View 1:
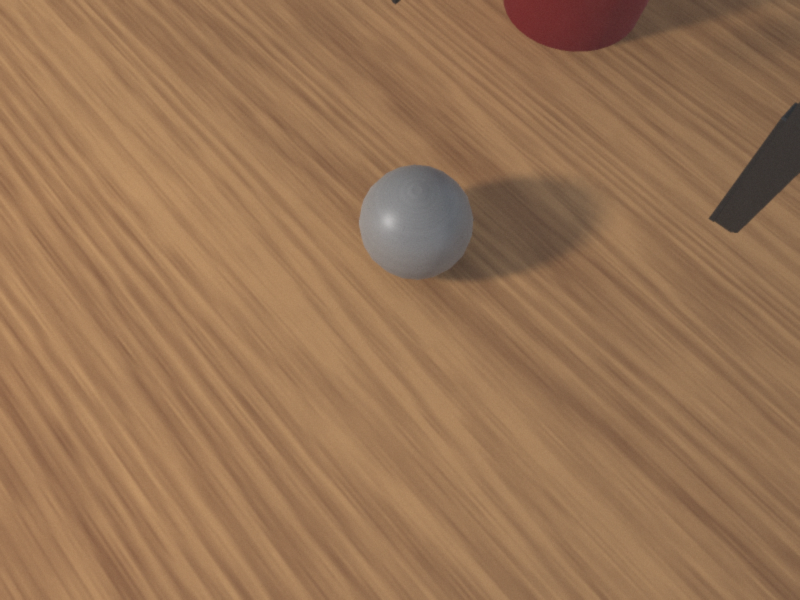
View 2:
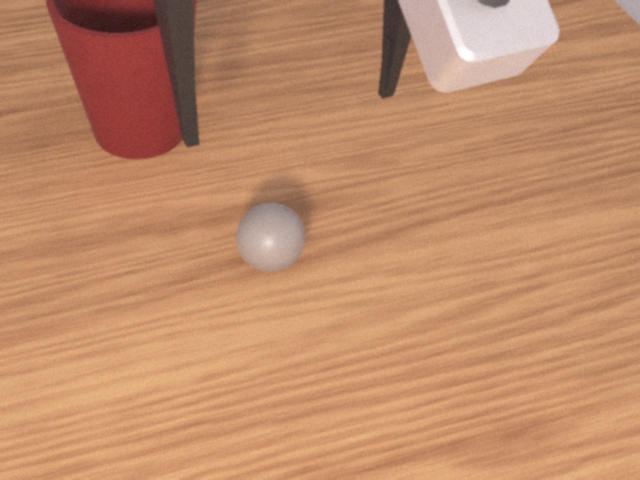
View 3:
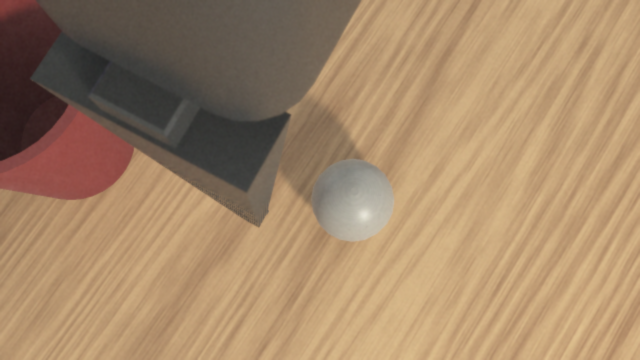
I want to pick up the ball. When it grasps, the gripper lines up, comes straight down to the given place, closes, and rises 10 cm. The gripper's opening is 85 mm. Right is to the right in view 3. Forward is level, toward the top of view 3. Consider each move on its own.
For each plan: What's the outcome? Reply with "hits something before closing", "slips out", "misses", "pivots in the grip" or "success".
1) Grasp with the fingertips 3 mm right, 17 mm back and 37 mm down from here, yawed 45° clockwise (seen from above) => slips out
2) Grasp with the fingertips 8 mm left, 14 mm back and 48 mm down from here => misses
